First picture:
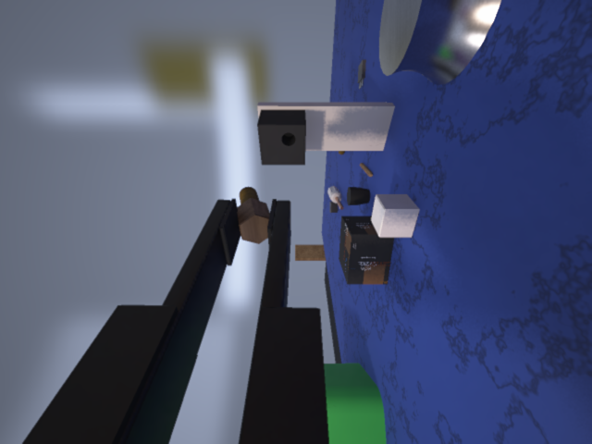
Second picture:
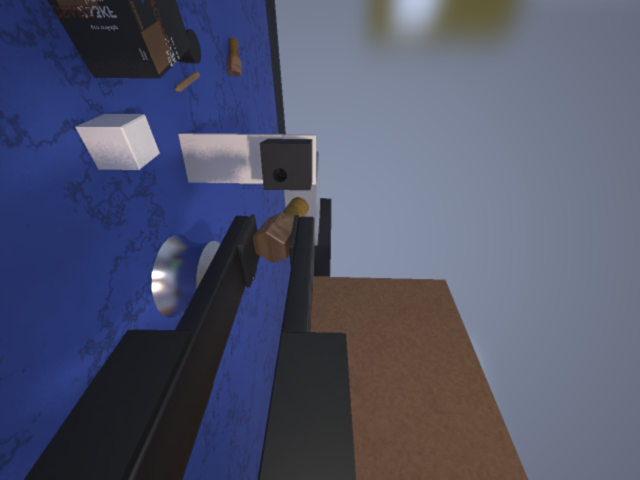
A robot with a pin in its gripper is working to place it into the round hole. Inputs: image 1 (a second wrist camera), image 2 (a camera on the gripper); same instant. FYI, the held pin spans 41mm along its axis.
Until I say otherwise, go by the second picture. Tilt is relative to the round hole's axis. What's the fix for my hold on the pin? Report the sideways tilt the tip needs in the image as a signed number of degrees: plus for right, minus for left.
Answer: -15°
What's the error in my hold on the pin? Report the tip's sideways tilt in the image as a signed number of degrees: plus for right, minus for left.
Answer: 15°
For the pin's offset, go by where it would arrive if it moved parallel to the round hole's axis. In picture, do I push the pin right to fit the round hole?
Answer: No
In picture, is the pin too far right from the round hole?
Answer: Yes
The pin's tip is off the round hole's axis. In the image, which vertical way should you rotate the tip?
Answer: Down
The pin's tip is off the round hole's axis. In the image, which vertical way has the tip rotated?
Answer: Up
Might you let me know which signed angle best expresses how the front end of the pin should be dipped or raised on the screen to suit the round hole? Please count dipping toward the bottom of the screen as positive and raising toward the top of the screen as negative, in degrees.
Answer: +11°
